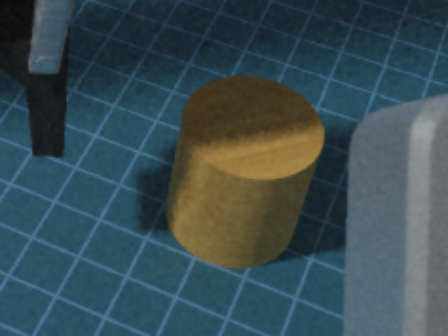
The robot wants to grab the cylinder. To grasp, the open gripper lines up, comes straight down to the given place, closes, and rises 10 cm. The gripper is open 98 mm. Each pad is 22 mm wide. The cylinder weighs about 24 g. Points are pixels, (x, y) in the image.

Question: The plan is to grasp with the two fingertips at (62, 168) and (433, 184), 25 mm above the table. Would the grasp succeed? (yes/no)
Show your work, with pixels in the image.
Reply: Way in: clear.
The fingers overlap it by 14 mm from their tips.
Width at the pads: 36 mm
Once gripped, the pads press on it head-on.
Weight: about 24 g
Center of mass: (240, 172), 6 mm horizontally from the middle of where it's gripped
The pads can hold that.
Answer: yes
